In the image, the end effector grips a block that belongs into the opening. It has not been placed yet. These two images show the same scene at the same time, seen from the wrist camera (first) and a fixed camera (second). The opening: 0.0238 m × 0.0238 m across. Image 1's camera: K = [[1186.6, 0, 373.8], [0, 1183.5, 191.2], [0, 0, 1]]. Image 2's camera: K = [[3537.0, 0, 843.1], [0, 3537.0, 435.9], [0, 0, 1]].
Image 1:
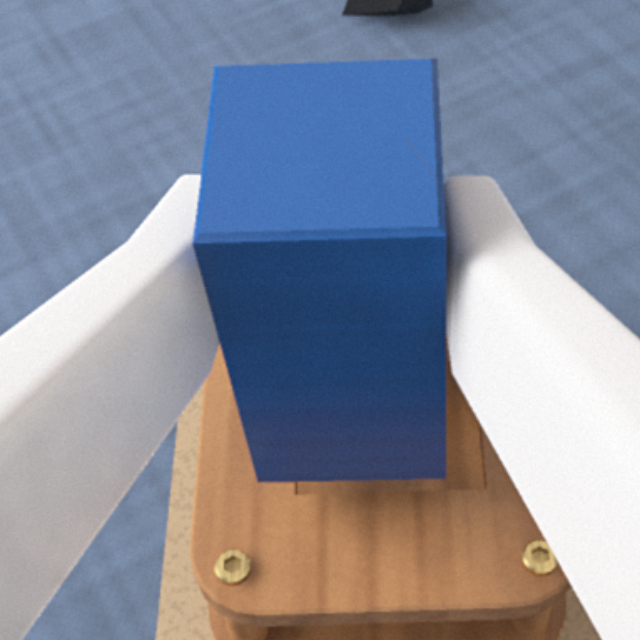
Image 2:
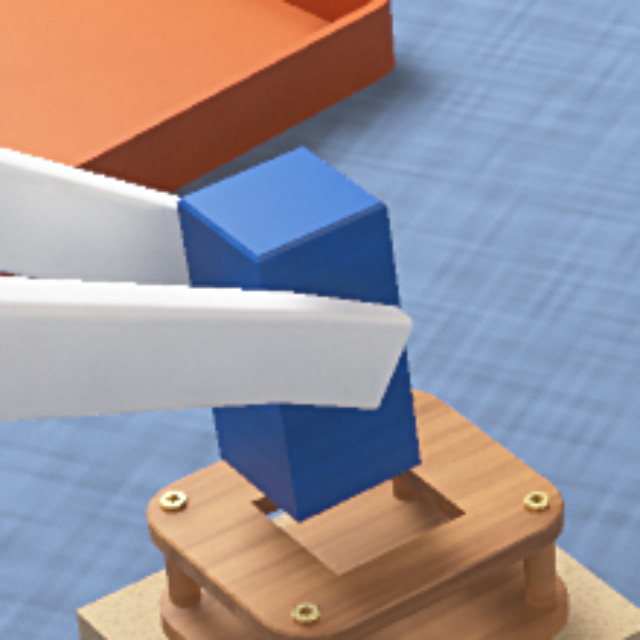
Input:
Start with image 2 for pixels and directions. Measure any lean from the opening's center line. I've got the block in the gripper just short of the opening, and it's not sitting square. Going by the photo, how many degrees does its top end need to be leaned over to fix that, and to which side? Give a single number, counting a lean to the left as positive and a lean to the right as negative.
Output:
-3°

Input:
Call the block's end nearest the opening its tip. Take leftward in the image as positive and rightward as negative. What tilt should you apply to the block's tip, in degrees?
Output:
3°

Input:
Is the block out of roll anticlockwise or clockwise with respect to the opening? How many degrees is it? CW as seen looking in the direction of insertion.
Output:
clockwise, 1°

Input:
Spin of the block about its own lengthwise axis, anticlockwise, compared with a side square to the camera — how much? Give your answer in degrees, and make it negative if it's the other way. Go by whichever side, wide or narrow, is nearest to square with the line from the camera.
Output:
+28

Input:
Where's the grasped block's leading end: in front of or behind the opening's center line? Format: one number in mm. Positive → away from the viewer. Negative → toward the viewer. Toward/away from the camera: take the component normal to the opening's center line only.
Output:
+2.0

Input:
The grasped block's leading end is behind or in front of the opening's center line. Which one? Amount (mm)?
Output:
behind, 2.0 mm

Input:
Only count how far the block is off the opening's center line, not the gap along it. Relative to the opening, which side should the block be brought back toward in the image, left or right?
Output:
Right
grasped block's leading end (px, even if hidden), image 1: (353, 400)
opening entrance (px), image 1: (388, 408)
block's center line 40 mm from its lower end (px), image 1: (328, 195)
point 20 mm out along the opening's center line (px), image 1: (386, 318)
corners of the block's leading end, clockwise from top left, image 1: (273, 331), (435, 327), (440, 476), (264, 480)
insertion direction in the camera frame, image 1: [0.02, 0.67, 0.74]
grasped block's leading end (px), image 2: (321, 464)
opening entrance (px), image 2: (358, 508)
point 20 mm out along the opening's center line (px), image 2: (349, 402)
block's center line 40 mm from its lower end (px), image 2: (287, 245)
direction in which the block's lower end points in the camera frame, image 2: [0.04, 0.81, 0.59]
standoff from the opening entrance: 7.5 mm
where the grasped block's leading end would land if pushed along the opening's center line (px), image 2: (325, 503)
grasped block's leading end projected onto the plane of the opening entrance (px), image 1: (355, 431)
